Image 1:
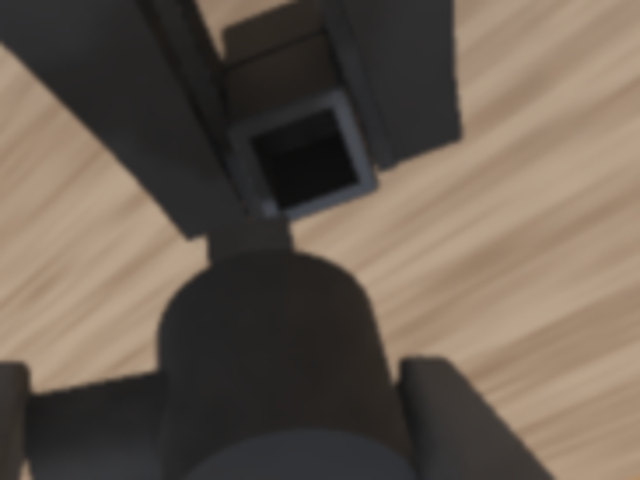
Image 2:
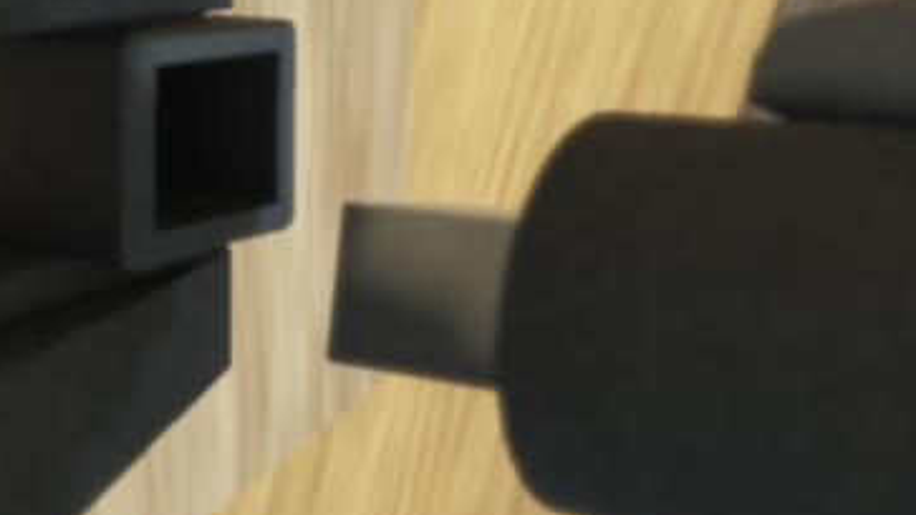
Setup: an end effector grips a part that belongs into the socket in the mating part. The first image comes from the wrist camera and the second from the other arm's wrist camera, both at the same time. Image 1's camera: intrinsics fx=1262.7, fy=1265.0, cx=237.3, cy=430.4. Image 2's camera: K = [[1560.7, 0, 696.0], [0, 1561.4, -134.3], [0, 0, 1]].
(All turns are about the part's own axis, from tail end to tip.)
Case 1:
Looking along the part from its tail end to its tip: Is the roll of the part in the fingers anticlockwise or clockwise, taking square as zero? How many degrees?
10.8° anticlockwise

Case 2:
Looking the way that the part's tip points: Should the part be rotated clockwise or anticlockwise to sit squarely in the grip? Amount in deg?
10.8° clockwise

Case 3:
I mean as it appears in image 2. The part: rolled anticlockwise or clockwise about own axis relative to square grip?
anticlockwise

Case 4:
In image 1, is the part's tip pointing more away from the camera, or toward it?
away

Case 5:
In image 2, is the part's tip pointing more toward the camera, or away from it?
away

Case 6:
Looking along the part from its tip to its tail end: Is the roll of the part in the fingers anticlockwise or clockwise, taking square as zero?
clockwise
